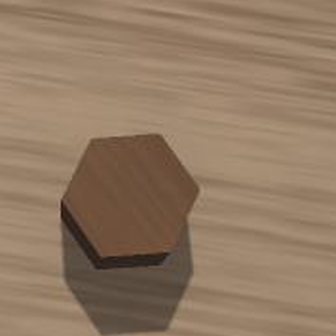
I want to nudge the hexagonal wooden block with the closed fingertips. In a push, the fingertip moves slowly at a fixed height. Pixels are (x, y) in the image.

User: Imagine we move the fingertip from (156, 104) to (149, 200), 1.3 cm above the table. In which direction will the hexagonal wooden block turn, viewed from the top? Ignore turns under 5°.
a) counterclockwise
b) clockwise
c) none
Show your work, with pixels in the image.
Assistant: In the image, it goes mostly down.
The center of mass is at (126, 204). Projected to the push's height, it's at (125, 208).
The push's line passes right of the center of mass.
Pushing down, right of the center of mass, turns it clockwise.
Answer: b
